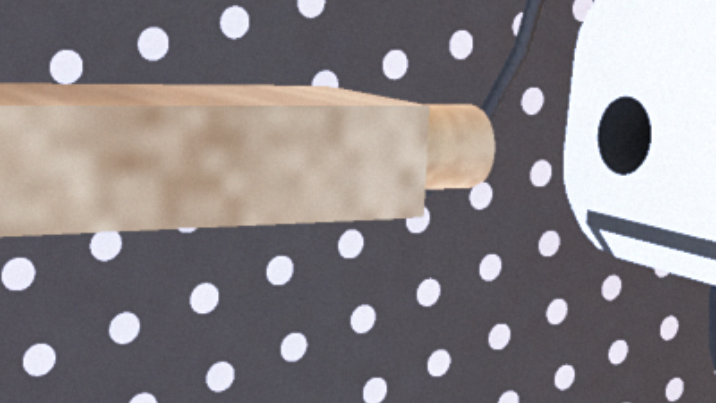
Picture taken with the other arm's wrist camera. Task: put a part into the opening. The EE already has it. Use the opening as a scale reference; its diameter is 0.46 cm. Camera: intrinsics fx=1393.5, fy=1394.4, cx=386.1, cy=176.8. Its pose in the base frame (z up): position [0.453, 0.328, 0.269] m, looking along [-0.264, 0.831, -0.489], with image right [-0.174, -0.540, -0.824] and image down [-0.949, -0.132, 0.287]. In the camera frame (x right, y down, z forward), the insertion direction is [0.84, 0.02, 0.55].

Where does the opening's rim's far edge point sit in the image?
[597, 134]
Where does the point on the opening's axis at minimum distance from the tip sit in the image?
[457, 127]
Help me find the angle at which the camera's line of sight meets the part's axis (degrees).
57°
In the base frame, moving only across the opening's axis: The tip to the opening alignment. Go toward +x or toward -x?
+x
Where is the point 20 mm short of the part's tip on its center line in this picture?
[101, 152]
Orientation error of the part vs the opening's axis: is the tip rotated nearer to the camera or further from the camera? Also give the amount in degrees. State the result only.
nearer, 3°
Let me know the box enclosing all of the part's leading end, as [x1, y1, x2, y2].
[450, 104, 495, 187]
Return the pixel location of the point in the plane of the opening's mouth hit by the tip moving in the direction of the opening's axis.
[640, 152]
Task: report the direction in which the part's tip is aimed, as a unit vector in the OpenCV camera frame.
[0.87, -0.03, 0.49]
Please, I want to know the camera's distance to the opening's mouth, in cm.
8.2 cm
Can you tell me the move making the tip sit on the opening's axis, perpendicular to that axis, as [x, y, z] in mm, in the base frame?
[0.8, 1.5, -0.2]
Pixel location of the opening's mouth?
[623, 135]
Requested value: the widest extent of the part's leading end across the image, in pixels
82 px
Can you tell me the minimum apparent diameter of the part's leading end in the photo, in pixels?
45 px
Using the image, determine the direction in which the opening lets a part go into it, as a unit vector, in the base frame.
[-0.31, 0.00, -0.95]
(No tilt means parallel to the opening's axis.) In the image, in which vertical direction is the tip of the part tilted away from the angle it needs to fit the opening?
Up
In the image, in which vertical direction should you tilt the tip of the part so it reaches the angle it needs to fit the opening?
Down
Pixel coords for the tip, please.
[472, 146]
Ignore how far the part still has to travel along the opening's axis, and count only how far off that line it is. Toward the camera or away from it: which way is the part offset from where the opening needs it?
Toward
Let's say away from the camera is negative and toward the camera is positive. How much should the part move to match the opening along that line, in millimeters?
-1 mm
